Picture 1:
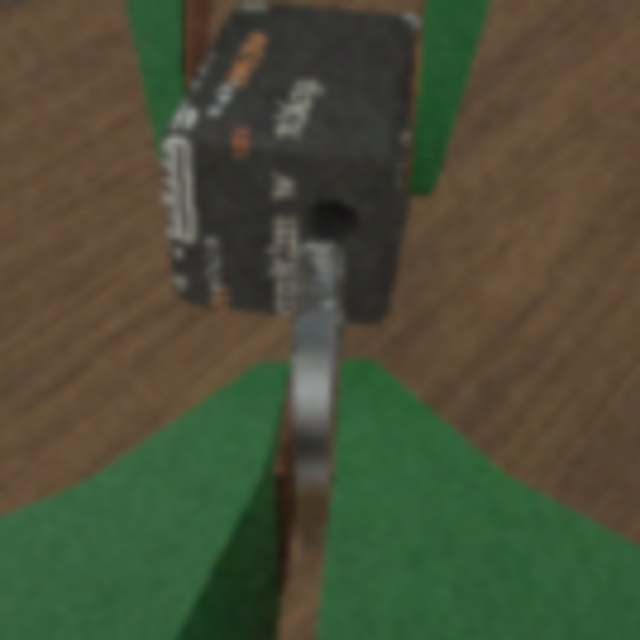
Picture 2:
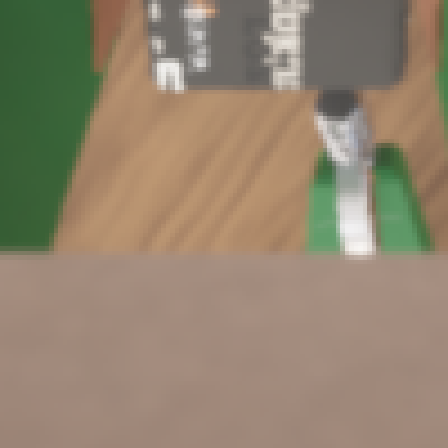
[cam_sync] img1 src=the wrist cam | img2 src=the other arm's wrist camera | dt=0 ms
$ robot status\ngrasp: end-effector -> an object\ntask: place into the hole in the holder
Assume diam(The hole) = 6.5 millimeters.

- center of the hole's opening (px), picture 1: (333, 223)
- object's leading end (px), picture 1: (318, 257)
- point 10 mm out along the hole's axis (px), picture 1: (319, 271)
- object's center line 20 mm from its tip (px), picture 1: (317, 411)
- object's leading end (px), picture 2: (336, 103)
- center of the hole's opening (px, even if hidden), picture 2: (338, 32)
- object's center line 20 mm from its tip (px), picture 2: (357, 171)
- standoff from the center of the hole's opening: 10 mm
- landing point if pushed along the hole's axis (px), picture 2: (337, 43)
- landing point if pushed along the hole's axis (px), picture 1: (331, 210)
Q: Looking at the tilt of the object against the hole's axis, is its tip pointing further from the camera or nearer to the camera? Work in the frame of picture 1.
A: nearer
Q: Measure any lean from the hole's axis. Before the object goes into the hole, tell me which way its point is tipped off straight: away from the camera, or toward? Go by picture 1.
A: Toward
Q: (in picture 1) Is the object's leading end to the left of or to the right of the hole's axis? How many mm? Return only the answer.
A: 1 mm left
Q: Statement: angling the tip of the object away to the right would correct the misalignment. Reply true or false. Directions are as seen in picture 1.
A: true
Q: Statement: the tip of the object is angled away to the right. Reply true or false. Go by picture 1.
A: false
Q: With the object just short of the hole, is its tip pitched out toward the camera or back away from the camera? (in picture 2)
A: Out toward the camera
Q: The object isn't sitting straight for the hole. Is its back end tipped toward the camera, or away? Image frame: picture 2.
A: Away
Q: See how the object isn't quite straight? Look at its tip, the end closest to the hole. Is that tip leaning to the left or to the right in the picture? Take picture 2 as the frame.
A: Left
